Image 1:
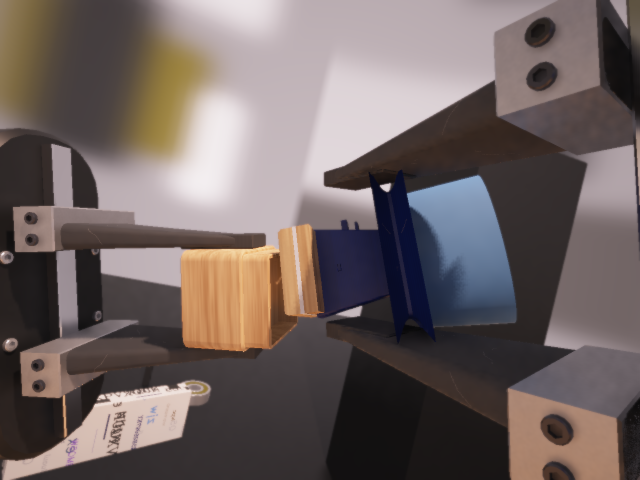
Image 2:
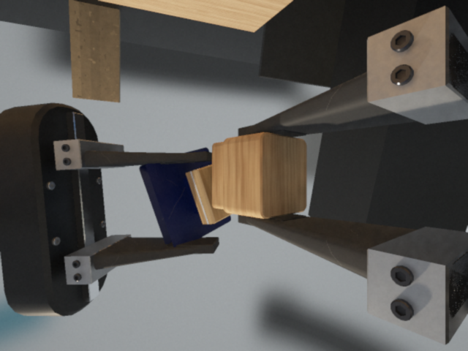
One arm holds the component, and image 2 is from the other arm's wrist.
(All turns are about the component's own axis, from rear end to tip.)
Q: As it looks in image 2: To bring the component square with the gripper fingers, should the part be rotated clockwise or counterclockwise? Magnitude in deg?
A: clockwise, 12°
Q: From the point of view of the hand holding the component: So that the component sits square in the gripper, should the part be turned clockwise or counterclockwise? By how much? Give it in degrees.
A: counterclockwise, 12°
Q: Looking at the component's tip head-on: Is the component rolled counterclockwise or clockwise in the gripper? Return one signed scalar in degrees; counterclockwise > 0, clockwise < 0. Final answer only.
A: 12
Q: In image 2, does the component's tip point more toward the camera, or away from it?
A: toward
